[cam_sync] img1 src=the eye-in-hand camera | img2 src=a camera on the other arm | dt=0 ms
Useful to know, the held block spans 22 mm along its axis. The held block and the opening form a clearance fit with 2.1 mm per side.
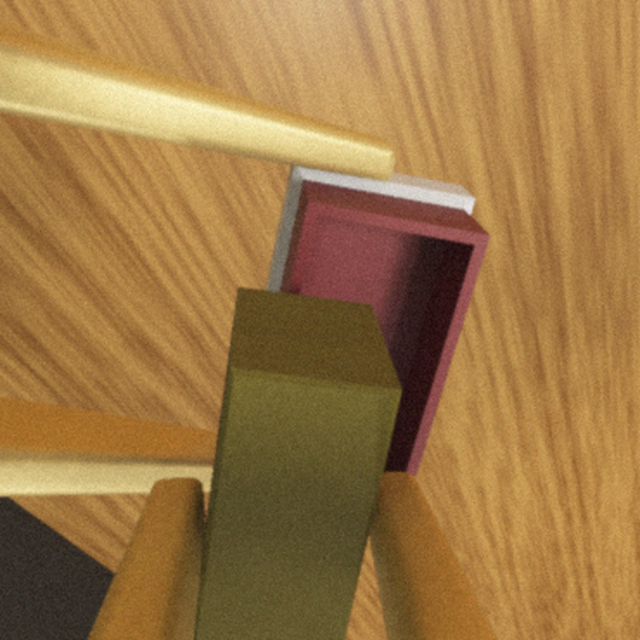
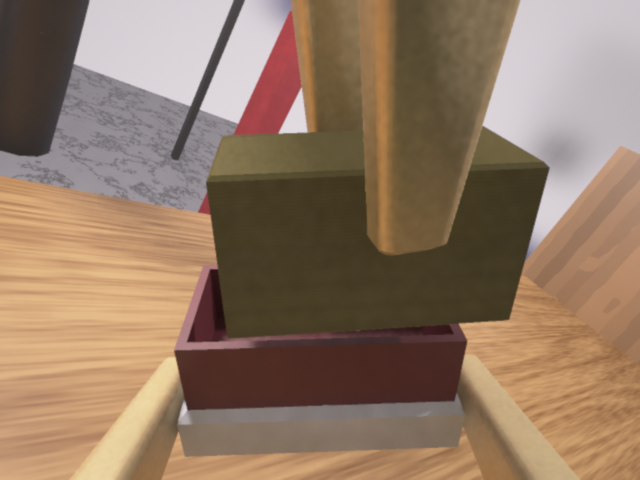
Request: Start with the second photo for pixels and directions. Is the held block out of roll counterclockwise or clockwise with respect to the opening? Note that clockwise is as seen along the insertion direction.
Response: Counterclockwise

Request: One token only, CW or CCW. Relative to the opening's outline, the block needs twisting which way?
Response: CW

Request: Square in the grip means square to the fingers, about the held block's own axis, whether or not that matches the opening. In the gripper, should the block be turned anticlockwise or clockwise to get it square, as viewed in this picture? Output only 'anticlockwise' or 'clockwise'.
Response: anticlockwise

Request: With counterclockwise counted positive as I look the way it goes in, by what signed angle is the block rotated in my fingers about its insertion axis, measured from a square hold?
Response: -10.2°

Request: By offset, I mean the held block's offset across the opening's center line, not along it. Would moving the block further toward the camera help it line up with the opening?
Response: No

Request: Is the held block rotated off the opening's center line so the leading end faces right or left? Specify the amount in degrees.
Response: 0.0°

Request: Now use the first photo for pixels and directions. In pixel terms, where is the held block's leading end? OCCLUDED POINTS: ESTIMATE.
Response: (282, 426)

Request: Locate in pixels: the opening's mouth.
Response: (359, 373)

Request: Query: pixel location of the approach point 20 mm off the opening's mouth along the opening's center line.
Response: (380, 458)

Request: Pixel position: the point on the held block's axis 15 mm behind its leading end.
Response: (284, 501)

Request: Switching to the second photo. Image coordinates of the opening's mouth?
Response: (318, 298)

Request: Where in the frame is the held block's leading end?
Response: (359, 294)

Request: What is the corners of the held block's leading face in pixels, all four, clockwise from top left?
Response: (239, 273), (459, 260), (502, 320), (232, 338)

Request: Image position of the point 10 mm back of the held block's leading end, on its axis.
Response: (363, 233)

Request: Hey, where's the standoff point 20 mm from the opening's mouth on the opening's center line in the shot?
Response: (317, 189)

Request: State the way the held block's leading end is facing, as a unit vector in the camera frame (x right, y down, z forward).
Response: [0.01, 0.88, 0.48]

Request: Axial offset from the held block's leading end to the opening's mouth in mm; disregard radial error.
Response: 8 mm

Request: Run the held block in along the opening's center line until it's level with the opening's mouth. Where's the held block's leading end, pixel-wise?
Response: (357, 335)

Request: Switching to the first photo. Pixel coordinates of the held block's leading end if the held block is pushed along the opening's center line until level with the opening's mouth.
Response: (280, 397)
